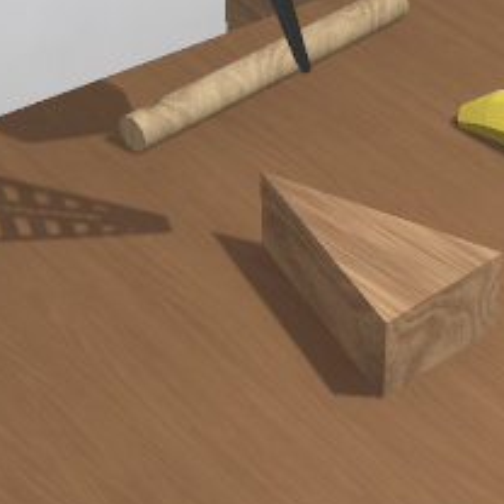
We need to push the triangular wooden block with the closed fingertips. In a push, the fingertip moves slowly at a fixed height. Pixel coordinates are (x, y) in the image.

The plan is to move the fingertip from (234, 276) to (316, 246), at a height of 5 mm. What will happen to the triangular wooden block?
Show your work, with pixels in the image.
In the image, it goes mostly right.
The center of mass is at (379, 283). Projected to the push's height, it's at (378, 312).
The push's line passes above the center of mass.
Pushing right, above the center of mass, turns it clockwise.
Answer: It slides, and turns clockwise by about 15° (seen from above).
